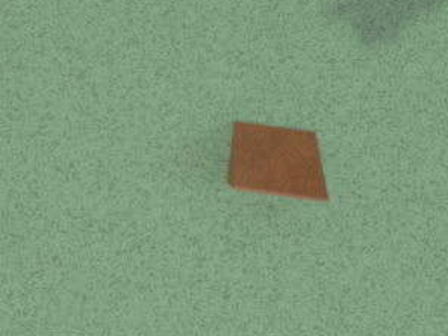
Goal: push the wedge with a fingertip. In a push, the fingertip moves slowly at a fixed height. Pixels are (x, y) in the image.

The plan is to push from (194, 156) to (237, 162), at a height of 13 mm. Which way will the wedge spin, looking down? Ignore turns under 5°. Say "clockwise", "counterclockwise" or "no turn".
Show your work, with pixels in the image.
In the image, it goes mostly right.
The center of mass is at (274, 167).
The push's line passes through the center of mass.
Pushing right, through the center of mass, slides it with almost no turn.
Answer: no turn
